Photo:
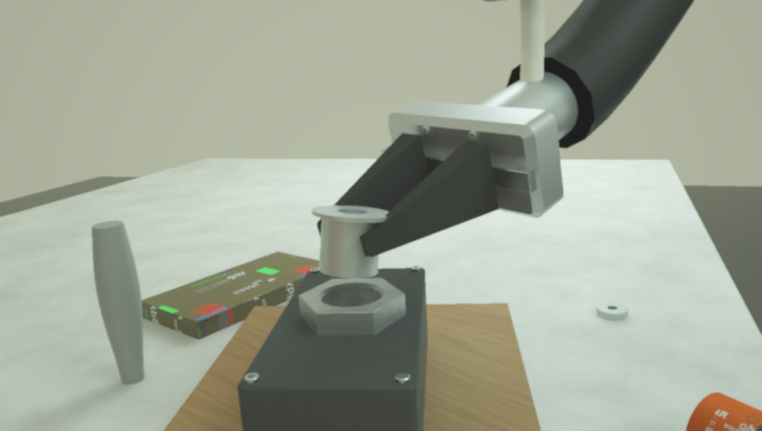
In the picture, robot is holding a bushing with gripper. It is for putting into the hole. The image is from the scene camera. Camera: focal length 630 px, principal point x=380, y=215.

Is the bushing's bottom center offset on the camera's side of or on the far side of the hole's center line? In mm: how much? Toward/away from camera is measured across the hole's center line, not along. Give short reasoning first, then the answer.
Bottom at x=348, y=270, hole at x=351, y=294
Gap along the axis ≈ 11.8 mm
Pushed straight in, it lands at x=349, y=292
Its miss has a component of 1.4 px away from the camera
Scale that way ≈ 0.72 px/mm
Offset = 1.4 / 0.72 = 1.9 mm
=> far side, 1.9 mm
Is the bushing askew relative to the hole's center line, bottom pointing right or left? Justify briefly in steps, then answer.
Bottom at x=348, y=270
20 mm back along its center line: x=350, y=231
If it were straight, that would be at x=345, y=231
The difference has a component of 5.3 px right
At about 2.04 px/mm, that's 5.3 / 2.04 = 2.6 mm
Its upper end leans asin(2.6 / 20) = 7° that way, so its bottom points left
=> left
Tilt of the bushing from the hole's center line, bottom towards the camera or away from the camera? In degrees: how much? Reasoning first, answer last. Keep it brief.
If it were straight, the bushing would be seen about 71° from end-on
It's seen about 76° from end-on
Its upper end leans 76 - 71 = 5° away from the camera, so its bottom points towards the camera
=> towards, 5°
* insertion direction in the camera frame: [0.05, 0.97, 0.24]
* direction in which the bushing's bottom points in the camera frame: [-0.07, 0.99, 0.15]
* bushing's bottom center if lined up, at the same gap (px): x=349, y=271
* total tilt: 9°
